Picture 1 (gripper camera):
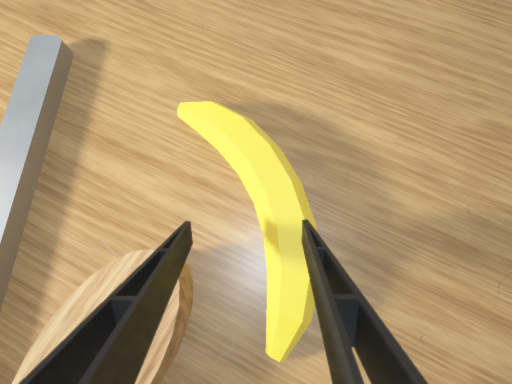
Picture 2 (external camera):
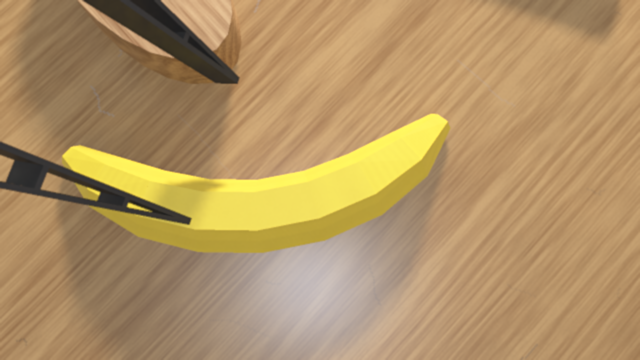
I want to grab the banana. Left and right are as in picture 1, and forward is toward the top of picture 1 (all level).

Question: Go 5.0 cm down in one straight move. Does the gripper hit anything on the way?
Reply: Yes.
